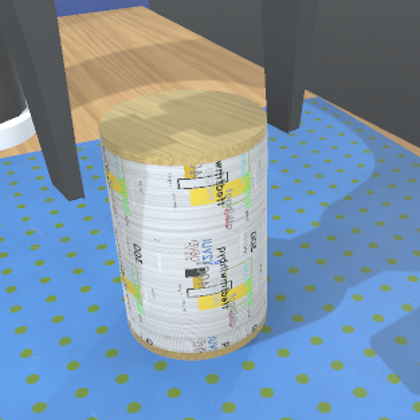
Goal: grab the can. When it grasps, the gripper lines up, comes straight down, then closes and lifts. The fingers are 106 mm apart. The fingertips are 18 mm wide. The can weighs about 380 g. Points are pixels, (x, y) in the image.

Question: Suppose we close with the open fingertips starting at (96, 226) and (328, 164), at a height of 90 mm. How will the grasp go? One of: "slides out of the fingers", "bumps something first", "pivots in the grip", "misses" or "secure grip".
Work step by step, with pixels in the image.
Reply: Way in: clear.
The fingers overlap it by 20 mm from their tips.
They meet a corner or a slope.
That's too steep for friction to hold.
Answer: slides out of the fingers
